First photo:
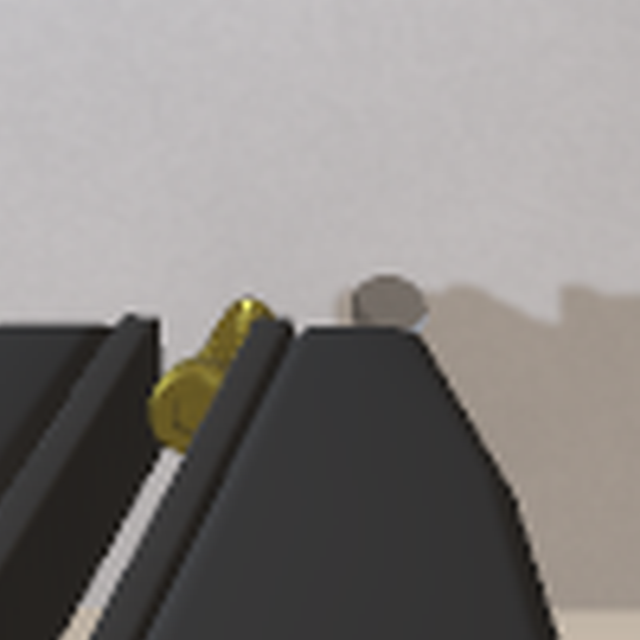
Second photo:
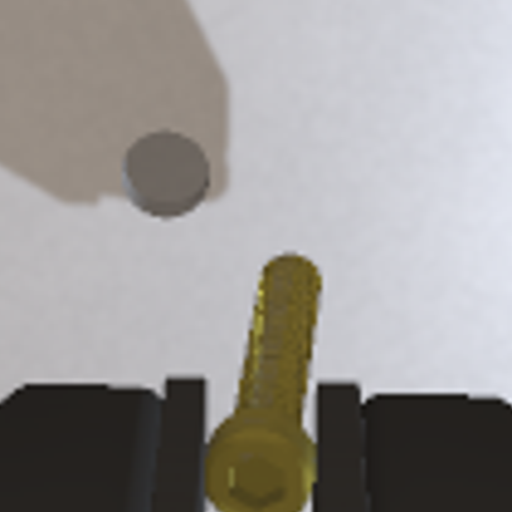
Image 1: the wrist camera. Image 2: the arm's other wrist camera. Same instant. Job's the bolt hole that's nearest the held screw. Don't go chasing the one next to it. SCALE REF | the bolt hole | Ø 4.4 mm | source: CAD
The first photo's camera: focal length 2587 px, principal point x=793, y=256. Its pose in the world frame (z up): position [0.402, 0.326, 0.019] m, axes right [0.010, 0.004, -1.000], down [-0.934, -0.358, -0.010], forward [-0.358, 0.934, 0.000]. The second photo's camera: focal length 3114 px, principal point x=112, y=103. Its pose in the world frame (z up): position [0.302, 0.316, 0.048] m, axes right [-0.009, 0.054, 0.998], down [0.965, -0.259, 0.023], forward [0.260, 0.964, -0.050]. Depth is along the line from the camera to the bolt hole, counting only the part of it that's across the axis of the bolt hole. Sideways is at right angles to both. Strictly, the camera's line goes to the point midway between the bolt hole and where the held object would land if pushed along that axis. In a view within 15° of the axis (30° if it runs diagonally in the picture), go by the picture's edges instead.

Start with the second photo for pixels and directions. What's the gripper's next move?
Tilt the held screw's back end 4° right and 9° toward the camera, pivoting on its tip. Move the held screw 6 mm left and 2 mm toward the camera. Then push it straight in.
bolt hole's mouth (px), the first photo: x=389, y=310
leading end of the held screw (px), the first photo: x=249, y=323
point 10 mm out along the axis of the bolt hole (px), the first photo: x=361, y=380
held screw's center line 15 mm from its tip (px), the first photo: x=208, y=395
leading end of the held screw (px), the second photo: x=291, y=280
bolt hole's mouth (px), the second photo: x=165, y=174
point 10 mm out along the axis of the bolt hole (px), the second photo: x=157, y=236
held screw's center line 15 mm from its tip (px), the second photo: x=264, y=441
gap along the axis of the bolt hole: 8 mm
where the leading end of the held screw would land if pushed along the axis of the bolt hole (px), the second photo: x=290, y=227
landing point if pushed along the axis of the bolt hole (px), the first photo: x=278, y=268
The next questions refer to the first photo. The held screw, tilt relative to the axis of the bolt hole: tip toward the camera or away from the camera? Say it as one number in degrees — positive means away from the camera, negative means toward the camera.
10
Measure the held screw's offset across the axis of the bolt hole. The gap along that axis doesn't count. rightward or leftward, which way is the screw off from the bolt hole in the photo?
leftward
